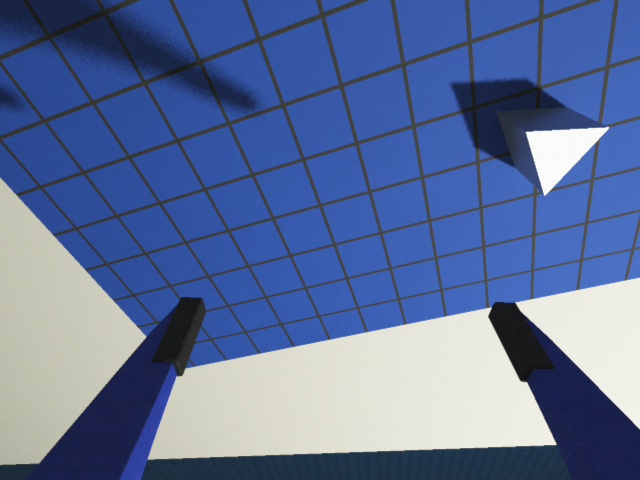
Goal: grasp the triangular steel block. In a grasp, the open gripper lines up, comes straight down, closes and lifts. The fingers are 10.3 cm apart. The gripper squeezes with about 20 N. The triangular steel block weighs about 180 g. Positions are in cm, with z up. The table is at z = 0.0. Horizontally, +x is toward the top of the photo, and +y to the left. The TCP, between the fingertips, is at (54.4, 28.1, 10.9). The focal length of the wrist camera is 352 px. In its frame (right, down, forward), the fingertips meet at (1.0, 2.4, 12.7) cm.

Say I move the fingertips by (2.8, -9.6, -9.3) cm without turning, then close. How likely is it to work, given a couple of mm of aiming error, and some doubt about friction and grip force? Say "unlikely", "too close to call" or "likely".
too close to call

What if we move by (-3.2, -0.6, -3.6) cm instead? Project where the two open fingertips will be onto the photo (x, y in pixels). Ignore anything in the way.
(248, 298) and (455, 301)

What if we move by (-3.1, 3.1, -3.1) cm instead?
(170, 302) and (382, 306)

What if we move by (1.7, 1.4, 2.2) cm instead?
(125, 316) and (488, 322)

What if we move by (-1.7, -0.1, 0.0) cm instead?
(215, 335) and (479, 340)
